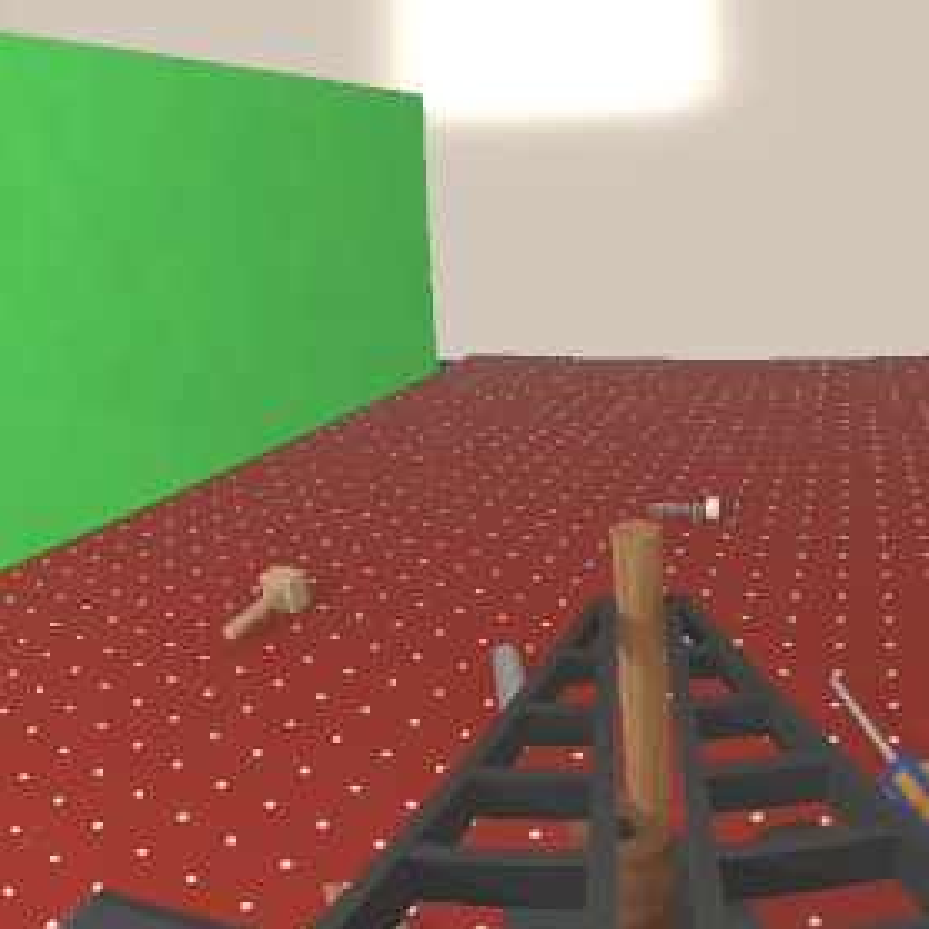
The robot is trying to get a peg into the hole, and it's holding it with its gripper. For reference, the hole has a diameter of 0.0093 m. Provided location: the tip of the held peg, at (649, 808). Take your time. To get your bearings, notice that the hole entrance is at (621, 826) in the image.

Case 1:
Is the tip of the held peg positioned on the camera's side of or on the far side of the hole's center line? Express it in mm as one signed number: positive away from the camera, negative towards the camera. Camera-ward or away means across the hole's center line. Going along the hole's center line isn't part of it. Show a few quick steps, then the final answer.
Tip at (649, 808), hole at (621, 826)
Gap along the axis ≈ 3.6 mm
Pushed straight in, it lands at (650, 819)
Its miss has a component of 5.0 px away from the camera
Scale that way ≈ 3.01 px/mm
Offset = 5.0 / 3.01 = 1.7 mm
Answer: 1.7

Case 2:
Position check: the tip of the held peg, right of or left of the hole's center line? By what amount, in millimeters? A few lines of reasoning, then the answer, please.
Tip at (649, 808), hole at (621, 826)
Gap along the axis ≈ 3.6 mm
Pushed straight in, it lands at (650, 819)
Its miss has a component of 29.5 px right
Scale that way ≈ 4.69 px/mm
Offset = 29.5 / 4.69 = 6.3 mm
Answer: 6.3 mm right

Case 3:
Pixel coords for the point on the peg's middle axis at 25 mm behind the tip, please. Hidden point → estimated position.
(645, 725)

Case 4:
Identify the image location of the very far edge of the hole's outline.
(620, 812)

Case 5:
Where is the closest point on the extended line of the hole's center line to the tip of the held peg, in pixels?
(620, 815)

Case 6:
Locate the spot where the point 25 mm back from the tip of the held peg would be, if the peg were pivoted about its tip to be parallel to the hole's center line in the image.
(645, 725)
